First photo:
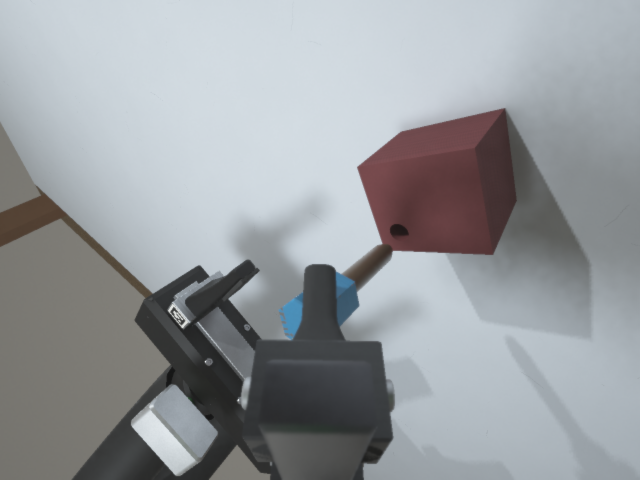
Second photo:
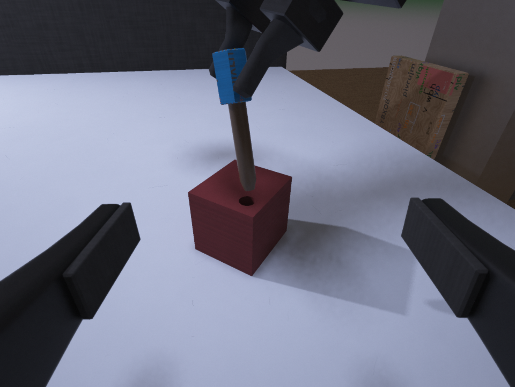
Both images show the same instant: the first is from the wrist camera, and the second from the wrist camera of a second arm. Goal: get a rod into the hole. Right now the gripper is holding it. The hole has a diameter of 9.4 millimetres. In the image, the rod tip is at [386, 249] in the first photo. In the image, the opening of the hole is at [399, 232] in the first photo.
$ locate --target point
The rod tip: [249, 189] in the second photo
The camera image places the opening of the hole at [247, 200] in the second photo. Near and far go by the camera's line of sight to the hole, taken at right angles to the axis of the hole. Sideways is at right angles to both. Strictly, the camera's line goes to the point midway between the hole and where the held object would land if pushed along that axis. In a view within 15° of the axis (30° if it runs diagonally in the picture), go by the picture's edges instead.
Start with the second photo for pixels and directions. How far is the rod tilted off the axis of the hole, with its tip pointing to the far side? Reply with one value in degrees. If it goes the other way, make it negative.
-15

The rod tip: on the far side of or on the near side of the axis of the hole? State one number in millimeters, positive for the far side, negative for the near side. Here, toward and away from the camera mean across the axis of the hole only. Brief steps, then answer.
The second photo: tip at [249, 189], hole at [247, 200]
The first photo: tip at [386, 249], hole at [399, 232]
Let g be the gap along the axis, d the offset away from the second photo's camera, and s the offset to the right in the second photo
s ≈ 1.3 mm
In the second photo it looks 6.3 mm out along the axis: 0.81 g + 0.58 d = 6.3
In the first photo it looks 9.4 mm out along the axis: 0.67 g - 0.73 d + 0.16 s = 9.4
Solving: g = 10.1 mm, d = -3.3 mm
Answer: -3.3
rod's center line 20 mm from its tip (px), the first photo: [368, 266]
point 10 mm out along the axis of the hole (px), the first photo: [389, 244]
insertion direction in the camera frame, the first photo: [0.57, -0.54, 0.62]
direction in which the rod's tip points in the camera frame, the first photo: [0.53, -0.30, 0.79]
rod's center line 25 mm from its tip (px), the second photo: [242, 142]
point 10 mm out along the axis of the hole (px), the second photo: [247, 185]
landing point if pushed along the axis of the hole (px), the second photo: [249, 204]
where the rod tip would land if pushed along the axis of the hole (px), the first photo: [396, 237]

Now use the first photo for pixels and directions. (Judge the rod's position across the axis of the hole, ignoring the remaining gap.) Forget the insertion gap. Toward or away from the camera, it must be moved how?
Toward the camera

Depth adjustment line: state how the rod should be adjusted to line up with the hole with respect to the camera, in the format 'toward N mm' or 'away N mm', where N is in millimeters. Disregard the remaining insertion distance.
toward 3.6 mm
